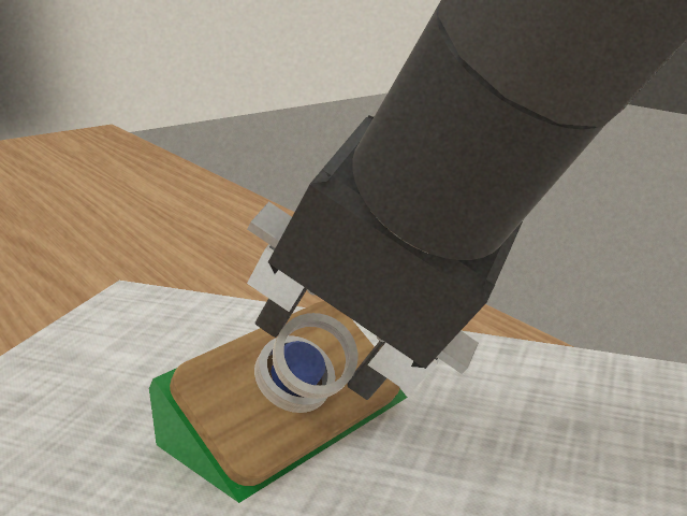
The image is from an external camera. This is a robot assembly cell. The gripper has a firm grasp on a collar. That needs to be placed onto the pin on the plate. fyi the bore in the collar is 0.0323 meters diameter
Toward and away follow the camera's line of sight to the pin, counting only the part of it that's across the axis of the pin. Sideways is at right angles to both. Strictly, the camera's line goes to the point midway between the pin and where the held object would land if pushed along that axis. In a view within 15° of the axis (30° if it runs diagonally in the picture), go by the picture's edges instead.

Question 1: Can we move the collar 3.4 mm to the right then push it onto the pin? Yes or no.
No. That move goes the wrong way. Tilt the collar's tail end 17.8 degrees further from the camera, pivoting on its leading end. Shift the collar 3.4 mm to the left. Then slide it straight on.

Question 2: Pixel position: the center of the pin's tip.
[304, 358]

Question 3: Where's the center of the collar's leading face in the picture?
[313, 358]

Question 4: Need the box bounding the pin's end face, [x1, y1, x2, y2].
[285, 342, 323, 376]

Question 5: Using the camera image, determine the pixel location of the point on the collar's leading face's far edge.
[333, 326]

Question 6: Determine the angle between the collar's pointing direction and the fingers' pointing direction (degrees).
15.2

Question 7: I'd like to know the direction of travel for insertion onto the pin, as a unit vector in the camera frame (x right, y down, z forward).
[-0.38, 0.63, 0.67]

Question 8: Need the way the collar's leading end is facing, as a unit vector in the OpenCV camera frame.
[-0.26, 0.42, 0.87]

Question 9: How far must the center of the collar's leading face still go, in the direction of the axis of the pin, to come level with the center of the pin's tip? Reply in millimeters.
6.2 mm

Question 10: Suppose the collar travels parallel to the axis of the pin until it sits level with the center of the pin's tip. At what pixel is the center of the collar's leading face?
[308, 365]

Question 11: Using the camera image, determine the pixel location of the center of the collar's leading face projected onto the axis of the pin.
[308, 351]

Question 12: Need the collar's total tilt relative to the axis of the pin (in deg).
17.8

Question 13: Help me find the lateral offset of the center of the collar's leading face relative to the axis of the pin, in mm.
3.8
